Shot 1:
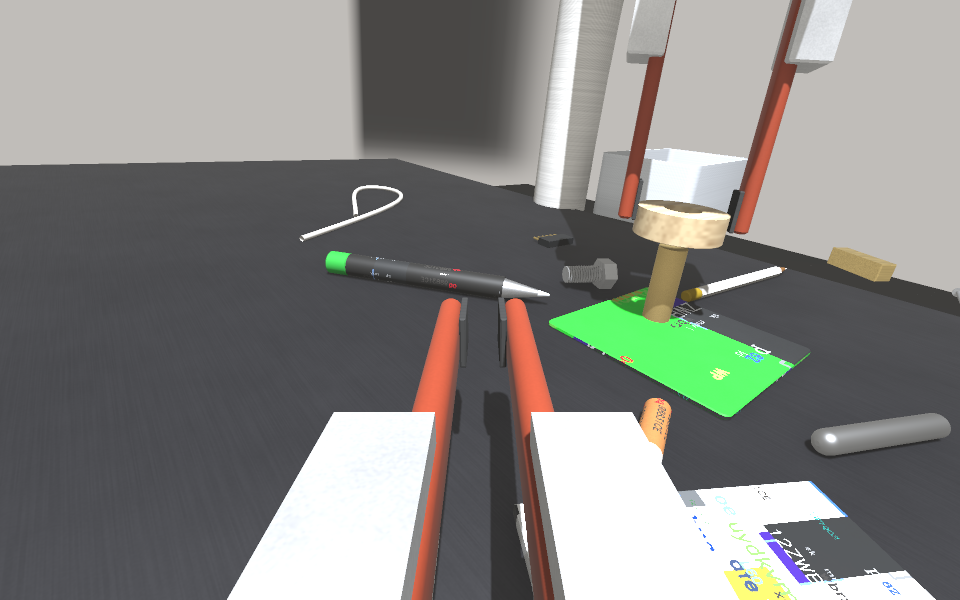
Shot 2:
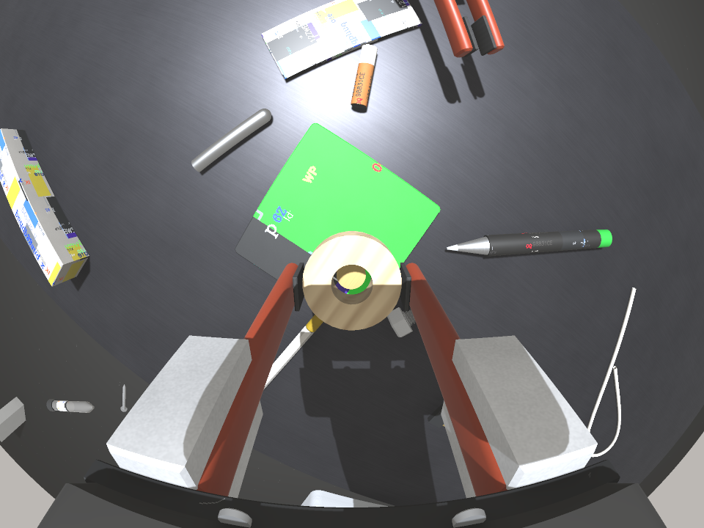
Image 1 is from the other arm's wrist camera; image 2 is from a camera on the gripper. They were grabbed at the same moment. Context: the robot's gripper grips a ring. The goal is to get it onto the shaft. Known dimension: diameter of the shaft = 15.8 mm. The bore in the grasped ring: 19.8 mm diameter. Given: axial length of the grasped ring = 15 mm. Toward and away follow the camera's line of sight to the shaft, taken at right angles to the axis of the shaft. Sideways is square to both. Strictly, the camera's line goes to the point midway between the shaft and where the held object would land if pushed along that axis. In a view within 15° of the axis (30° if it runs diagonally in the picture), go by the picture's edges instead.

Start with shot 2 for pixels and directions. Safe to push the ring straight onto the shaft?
Yes. It's lined up and straight, so push it straight on.

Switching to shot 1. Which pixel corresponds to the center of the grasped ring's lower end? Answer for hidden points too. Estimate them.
(676, 236)

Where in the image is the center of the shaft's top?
(673, 247)

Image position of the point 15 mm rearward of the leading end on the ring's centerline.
(682, 209)

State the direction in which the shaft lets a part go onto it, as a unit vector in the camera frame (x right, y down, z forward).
[-0.08, 0.91, 0.40]

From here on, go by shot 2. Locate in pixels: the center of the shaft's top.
(351, 275)

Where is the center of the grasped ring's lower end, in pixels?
(351, 276)

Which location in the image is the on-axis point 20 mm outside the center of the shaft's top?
(351, 286)

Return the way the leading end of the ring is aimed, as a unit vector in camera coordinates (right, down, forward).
[0.00, -0.23, 0.97]

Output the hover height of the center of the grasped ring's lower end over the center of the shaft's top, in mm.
6.7 mm

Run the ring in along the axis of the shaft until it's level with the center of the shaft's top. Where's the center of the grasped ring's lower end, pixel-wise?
(351, 272)

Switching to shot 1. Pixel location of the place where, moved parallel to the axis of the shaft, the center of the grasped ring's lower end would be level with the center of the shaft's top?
(673, 247)
